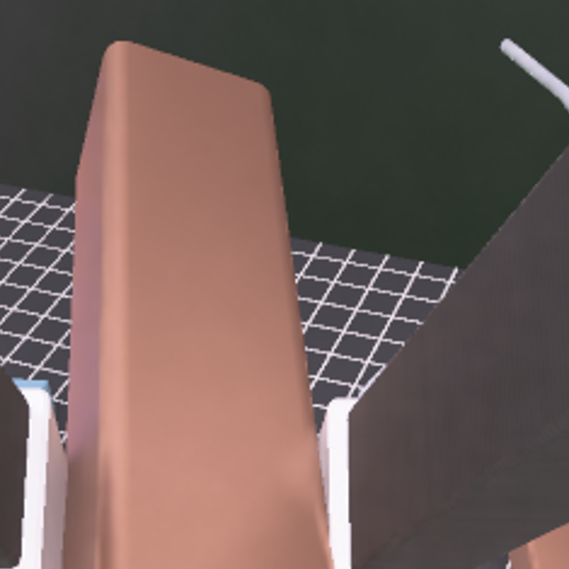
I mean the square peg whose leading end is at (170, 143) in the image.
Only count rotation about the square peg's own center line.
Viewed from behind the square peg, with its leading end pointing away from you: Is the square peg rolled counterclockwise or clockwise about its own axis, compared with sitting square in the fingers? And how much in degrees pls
clockwise, 16.1 degrees
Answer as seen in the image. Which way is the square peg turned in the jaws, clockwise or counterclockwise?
clockwise
